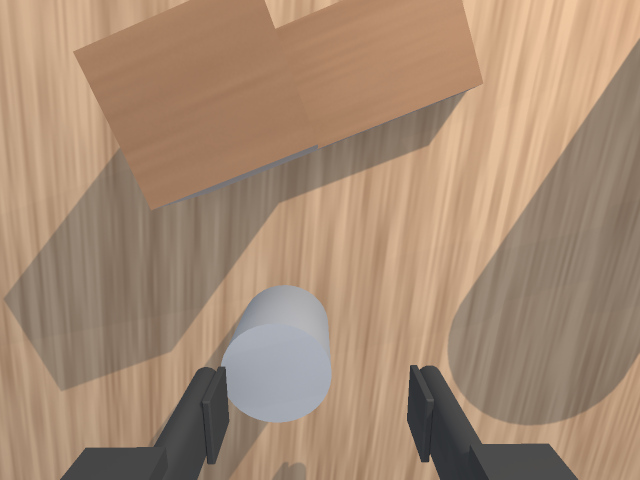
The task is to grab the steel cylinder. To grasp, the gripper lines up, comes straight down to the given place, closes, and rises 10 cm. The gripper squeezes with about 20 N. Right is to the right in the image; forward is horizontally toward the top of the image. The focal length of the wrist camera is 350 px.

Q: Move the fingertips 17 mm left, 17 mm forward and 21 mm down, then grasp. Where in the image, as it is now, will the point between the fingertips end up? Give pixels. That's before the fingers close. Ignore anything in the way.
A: (275, 321)

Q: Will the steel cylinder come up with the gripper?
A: Yes.
